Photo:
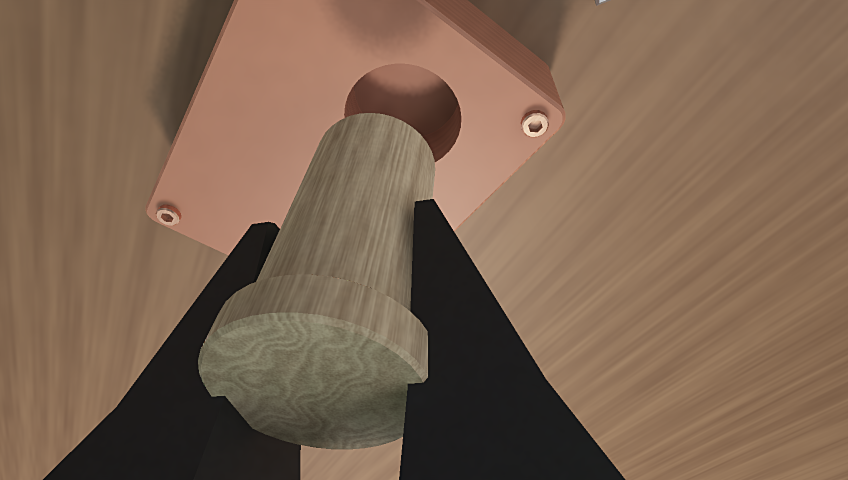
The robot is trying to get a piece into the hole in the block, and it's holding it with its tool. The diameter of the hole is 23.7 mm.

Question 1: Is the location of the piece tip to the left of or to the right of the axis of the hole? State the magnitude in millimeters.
3.4 mm left
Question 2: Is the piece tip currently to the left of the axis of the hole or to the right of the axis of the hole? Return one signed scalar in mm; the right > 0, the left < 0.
-3.4
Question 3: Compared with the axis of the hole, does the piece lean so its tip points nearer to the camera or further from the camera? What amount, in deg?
1° further
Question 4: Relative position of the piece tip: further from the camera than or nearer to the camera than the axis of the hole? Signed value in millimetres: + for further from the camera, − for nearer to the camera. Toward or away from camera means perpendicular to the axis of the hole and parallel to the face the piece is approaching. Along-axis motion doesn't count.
-2.8
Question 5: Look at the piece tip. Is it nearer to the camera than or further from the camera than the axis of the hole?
nearer
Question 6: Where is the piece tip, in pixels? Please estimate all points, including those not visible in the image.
[377, 163]
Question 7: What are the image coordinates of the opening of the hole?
[402, 120]
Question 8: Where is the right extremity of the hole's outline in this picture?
[459, 131]
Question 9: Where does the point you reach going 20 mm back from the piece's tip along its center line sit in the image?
[356, 242]
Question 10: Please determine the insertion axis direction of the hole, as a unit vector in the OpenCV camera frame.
[0.04, -0.67, 0.74]
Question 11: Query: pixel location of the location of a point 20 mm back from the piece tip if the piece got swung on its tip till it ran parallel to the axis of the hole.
[361, 244]
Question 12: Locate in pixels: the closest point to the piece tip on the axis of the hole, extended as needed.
[394, 180]
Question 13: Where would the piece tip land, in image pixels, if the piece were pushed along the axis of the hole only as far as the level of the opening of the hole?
[388, 104]
